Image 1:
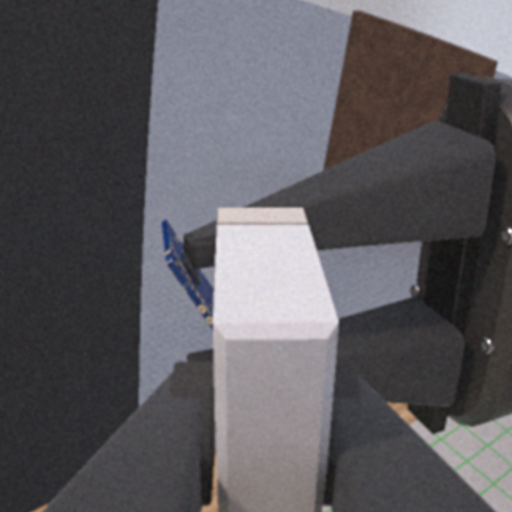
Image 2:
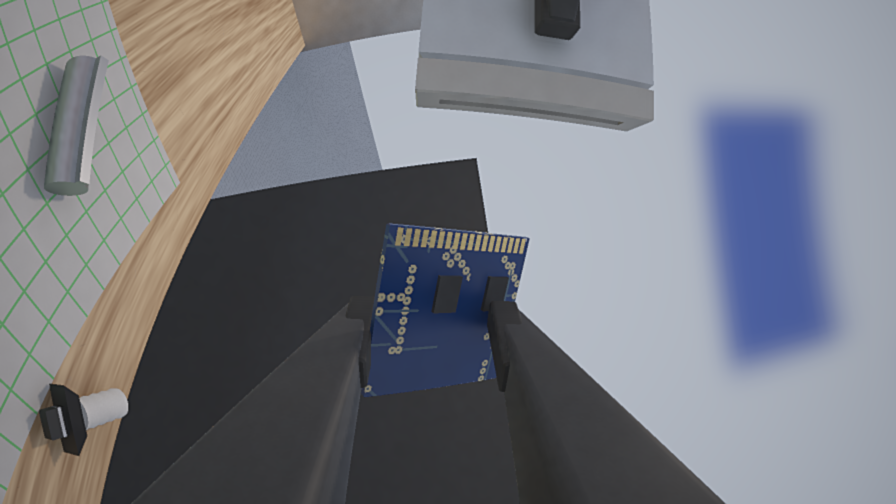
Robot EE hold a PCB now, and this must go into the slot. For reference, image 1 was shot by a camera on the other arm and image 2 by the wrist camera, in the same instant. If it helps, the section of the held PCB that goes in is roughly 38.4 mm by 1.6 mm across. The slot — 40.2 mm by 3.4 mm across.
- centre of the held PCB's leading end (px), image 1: [218, 333]
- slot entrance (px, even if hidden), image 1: [258, 346]
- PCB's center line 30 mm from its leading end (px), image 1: [206, 289]
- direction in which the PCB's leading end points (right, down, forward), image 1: [0.18, 0.30, -0.94]
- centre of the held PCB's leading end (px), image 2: [466, 231]
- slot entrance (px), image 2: [534, 111]
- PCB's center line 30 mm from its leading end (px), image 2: [441, 354]
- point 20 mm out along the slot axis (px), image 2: [529, 204]
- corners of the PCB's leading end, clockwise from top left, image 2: [386, 223], [525, 236], [529, 238], [390, 224]
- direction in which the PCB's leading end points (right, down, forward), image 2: [0.19, -0.96, -0.19]
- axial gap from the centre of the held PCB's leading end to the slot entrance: 26.6 mm
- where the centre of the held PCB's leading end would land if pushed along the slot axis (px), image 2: [474, 112]
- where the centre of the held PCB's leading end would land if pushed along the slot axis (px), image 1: [217, 403]
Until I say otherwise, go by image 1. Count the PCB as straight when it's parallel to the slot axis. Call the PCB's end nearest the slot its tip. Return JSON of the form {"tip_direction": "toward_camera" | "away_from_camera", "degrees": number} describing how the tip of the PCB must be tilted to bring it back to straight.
{"tip_direction": "away_from_camera", "degrees": 7}
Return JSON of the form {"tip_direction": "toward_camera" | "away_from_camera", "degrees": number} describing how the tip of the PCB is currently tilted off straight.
{"tip_direction": "toward_camera", "degrees": 7}
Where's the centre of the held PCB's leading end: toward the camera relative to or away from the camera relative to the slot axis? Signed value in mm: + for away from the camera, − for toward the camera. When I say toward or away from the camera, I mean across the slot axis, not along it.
11.9
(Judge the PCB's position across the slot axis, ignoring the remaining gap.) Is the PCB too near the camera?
No
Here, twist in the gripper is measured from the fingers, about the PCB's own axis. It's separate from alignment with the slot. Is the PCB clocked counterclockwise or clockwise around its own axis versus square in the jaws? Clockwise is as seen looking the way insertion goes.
clockwise
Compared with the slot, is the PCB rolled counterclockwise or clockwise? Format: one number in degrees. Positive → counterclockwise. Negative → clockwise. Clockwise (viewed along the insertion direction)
-31
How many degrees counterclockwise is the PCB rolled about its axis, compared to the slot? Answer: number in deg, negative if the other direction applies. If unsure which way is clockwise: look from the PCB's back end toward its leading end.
-31
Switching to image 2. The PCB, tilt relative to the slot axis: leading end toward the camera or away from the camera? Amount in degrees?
toward, 6 degrees
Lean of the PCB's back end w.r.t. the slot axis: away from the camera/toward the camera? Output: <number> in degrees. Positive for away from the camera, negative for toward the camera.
6
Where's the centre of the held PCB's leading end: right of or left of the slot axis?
left
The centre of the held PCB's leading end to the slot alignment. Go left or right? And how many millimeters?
right, 13.0 mm
